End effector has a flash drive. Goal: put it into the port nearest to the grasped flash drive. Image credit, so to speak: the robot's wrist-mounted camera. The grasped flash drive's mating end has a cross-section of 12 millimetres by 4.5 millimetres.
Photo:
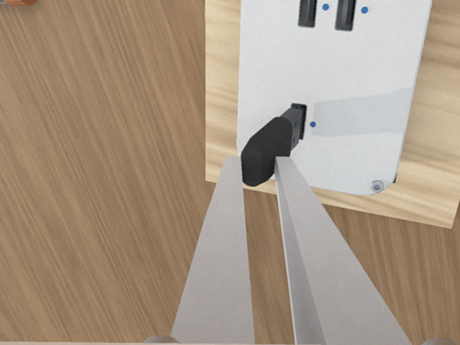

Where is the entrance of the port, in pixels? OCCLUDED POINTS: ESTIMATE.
(297, 121)
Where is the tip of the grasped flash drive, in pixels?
(294, 125)
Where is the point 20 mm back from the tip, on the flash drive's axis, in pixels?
(271, 147)
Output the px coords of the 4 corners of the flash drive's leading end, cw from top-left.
(289, 107), (302, 109), (298, 143), (286, 140)
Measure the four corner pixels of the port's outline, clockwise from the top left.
(291, 103), (306, 105), (303, 139), (288, 137)
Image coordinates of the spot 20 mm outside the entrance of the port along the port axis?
(282, 144)
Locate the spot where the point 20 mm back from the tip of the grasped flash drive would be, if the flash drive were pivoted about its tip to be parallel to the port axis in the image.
(278, 149)
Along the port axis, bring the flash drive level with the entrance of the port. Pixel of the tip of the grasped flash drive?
(296, 121)
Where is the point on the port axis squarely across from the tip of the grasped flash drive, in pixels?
(294, 125)
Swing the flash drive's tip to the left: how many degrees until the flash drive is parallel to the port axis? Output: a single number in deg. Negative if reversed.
7
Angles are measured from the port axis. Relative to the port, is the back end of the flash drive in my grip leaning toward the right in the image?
No
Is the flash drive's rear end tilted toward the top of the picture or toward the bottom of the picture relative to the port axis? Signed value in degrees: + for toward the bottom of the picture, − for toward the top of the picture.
0
